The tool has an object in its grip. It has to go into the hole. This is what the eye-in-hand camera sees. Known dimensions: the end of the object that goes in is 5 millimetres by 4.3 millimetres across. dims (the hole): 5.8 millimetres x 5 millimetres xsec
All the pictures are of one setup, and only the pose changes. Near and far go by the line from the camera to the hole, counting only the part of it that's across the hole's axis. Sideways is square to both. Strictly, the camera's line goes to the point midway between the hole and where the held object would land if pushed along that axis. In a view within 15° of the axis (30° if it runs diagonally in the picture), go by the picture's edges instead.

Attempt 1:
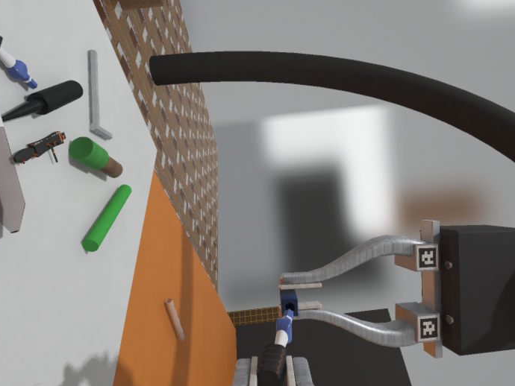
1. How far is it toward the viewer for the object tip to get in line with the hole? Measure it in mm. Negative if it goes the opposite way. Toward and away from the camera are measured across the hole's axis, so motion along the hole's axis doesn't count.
-1.6

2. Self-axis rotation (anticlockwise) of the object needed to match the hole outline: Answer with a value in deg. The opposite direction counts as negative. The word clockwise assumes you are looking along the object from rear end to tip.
1

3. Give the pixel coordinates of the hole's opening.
(289, 307)

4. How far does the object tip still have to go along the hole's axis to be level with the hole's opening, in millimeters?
12.1 mm

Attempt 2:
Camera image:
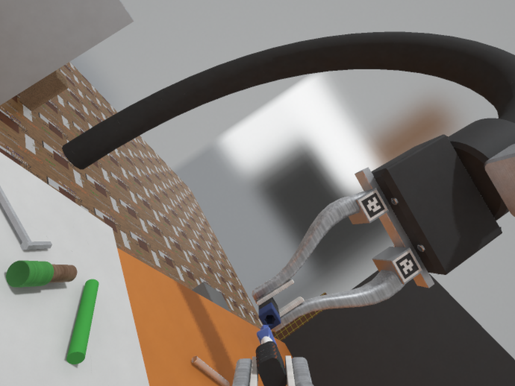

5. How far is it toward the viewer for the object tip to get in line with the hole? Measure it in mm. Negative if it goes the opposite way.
1.4

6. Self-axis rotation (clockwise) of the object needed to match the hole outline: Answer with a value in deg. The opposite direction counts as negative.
-8

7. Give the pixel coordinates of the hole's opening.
(269, 319)

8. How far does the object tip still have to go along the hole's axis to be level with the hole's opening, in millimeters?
8.6 mm

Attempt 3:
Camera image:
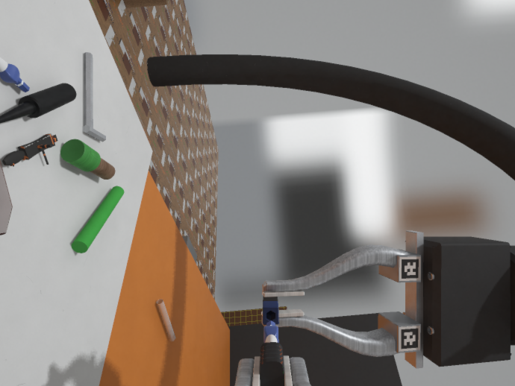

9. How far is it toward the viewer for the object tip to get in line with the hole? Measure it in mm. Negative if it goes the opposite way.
0.0

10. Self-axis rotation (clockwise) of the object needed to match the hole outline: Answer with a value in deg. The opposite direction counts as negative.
0

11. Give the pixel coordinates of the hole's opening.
(270, 315)

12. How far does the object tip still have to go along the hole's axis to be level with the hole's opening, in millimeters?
12.8 mm

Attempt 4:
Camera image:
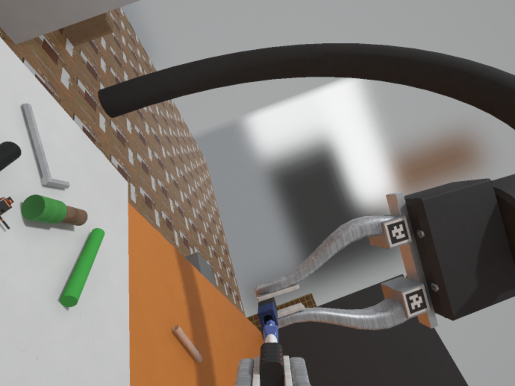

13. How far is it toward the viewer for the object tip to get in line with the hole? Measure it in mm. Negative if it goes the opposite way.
-0.1

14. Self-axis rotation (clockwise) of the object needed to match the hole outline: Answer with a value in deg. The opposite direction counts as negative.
-16

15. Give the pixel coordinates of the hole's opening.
(268, 319)

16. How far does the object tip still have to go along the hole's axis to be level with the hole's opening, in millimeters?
5.9 mm

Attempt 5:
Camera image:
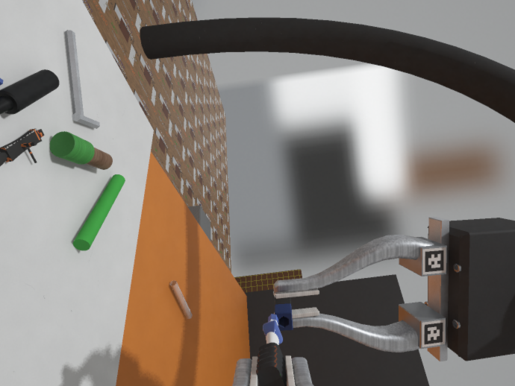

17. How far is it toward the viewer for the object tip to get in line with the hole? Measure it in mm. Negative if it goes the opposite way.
-2.1

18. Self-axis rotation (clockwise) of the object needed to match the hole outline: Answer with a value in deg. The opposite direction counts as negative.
17

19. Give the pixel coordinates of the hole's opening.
(283, 321)

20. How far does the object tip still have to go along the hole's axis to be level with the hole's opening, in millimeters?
0.1 mm

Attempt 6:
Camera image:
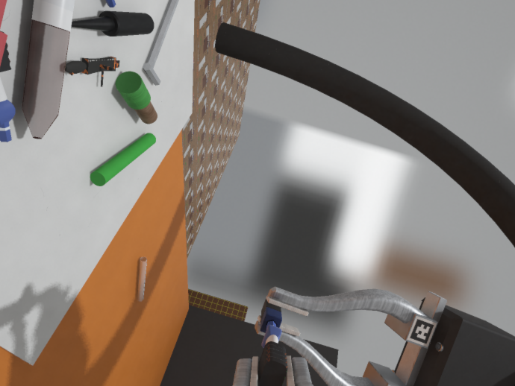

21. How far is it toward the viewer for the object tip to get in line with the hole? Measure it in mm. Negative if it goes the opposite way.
-0.1

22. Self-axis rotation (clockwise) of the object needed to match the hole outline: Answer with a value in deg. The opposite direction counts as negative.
0

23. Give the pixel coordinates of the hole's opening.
(271, 325)

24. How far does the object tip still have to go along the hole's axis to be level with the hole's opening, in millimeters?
0.2 mm

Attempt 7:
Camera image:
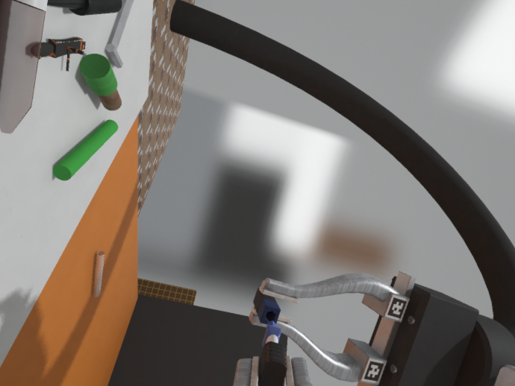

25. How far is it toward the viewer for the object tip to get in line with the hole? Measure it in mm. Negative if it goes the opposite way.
1.6

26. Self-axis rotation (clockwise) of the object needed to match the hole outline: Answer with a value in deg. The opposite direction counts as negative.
2

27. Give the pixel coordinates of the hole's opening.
(270, 316)

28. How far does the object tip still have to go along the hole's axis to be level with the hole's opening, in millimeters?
5.9 mm

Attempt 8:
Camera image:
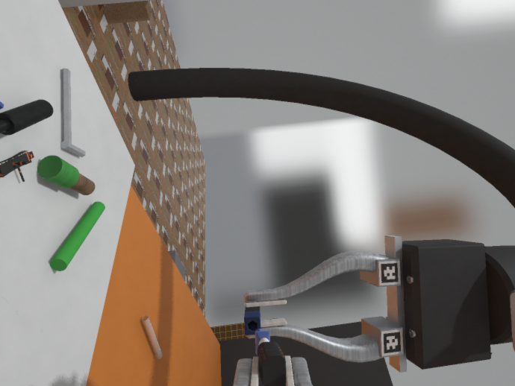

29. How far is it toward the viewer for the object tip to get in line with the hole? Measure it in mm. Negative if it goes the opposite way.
-1.0

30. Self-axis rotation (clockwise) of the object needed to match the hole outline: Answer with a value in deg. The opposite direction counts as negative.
-2

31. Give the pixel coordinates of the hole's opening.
(252, 326)

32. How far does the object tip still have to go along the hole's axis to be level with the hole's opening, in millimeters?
13.2 mm
